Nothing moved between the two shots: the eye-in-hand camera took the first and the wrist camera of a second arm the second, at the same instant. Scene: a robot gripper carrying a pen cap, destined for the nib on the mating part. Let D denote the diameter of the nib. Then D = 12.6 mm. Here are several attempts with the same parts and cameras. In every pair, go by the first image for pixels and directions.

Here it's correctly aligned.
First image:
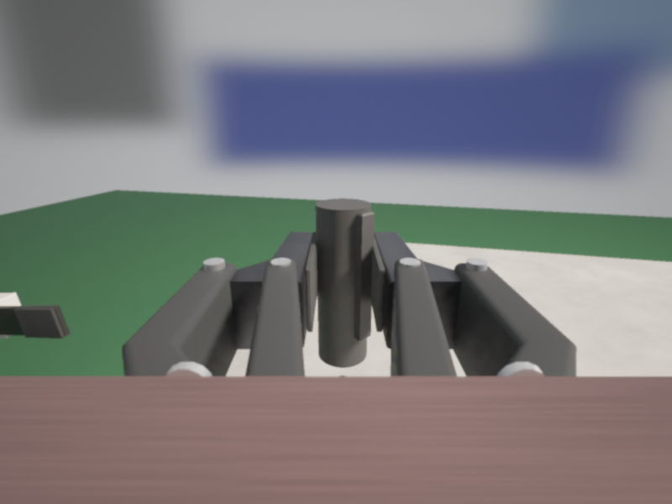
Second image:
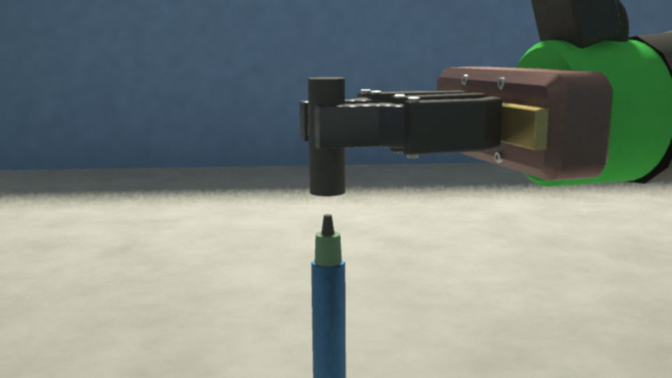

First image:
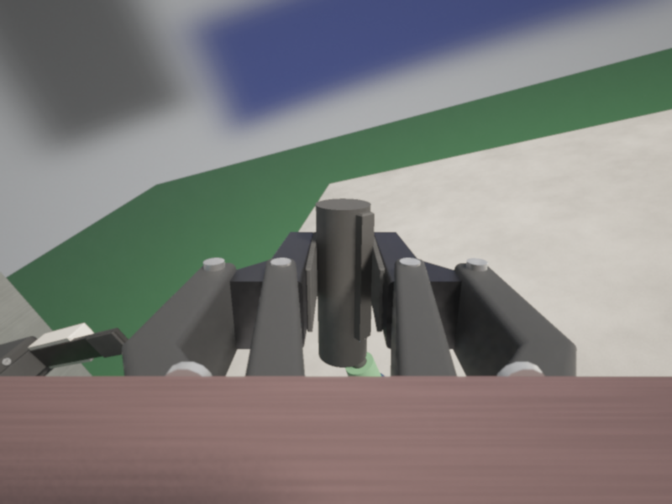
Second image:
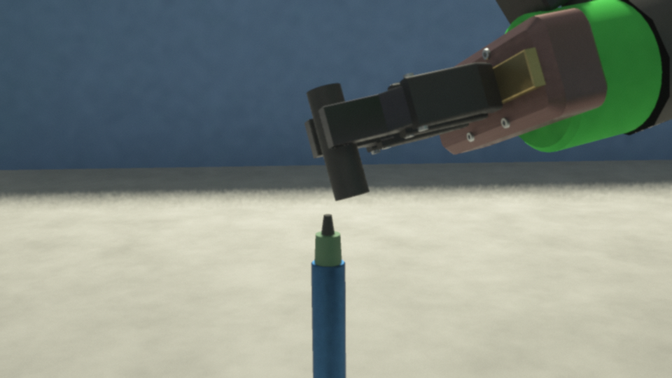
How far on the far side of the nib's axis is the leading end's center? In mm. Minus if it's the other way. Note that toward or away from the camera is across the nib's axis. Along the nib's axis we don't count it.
-10.5
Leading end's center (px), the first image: (342, 353)

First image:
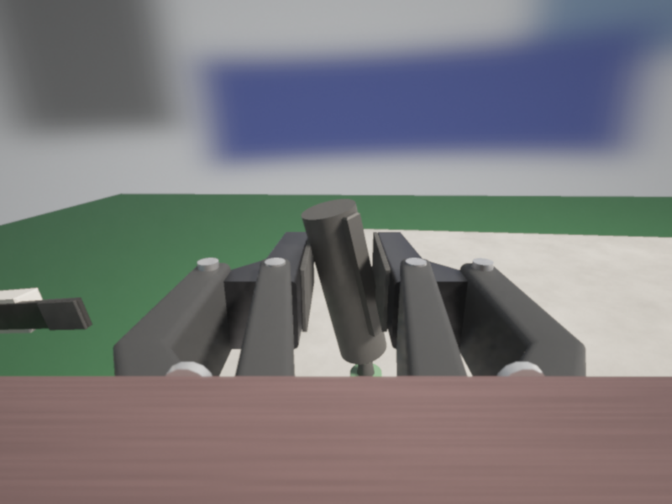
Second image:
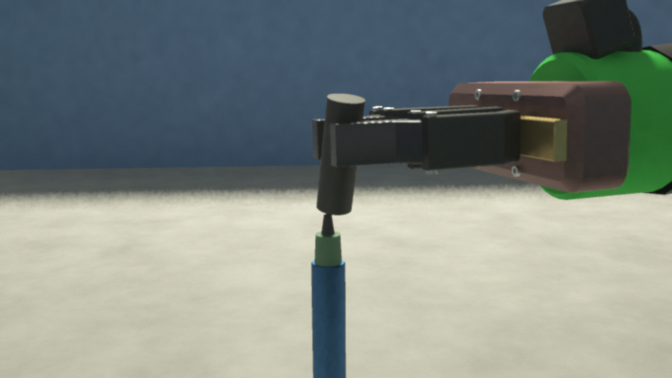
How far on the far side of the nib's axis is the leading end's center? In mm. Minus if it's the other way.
-2.7
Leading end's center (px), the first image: (363, 348)

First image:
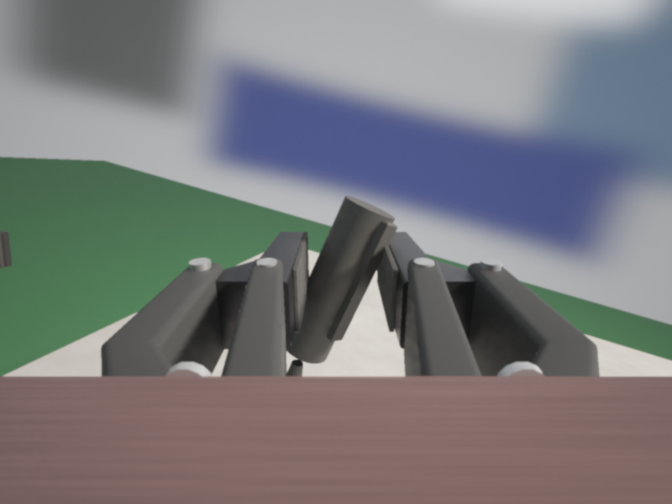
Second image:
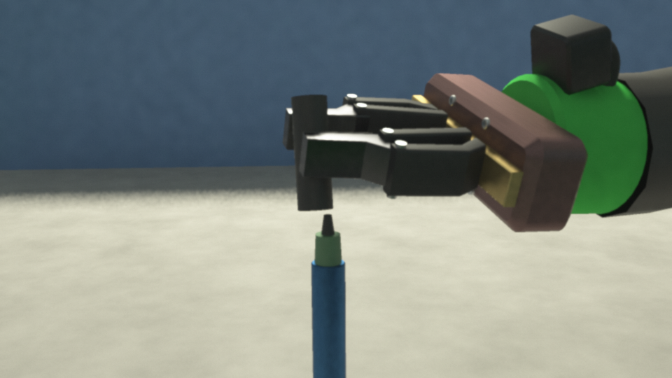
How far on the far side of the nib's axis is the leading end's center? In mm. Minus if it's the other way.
5.3
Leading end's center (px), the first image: (304, 348)

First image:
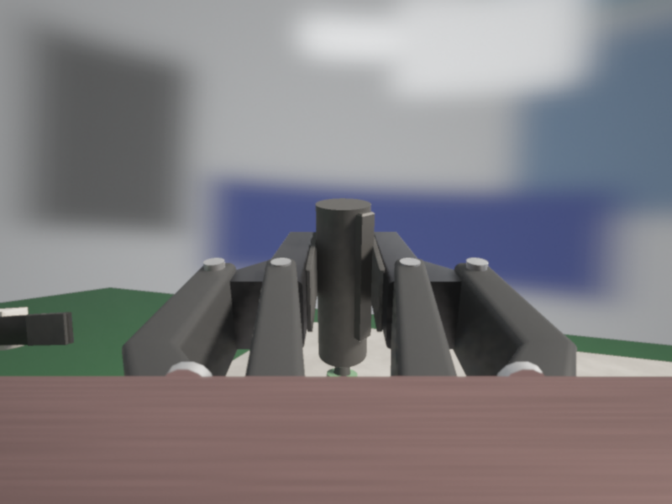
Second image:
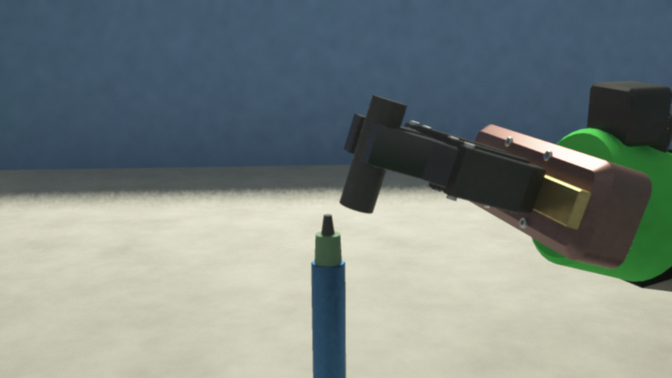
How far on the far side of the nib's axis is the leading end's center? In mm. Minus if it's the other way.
-13.0
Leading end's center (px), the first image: (342, 353)

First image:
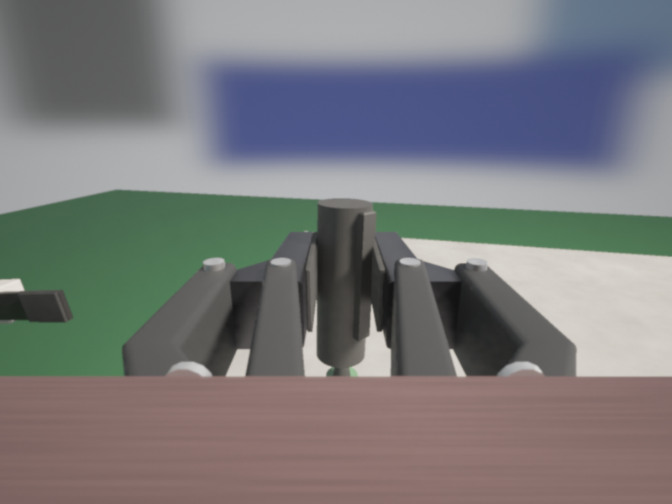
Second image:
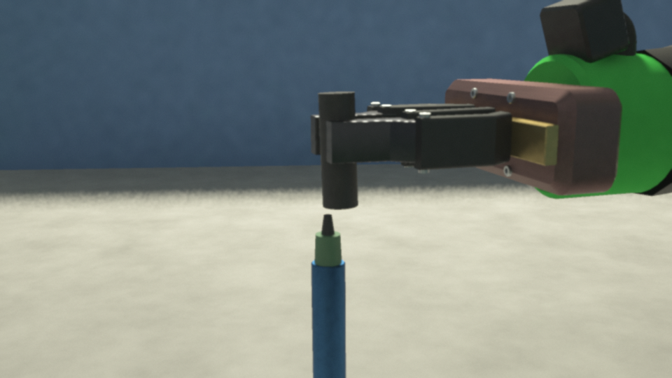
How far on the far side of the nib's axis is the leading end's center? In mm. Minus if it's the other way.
-5.8
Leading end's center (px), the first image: (340, 354)
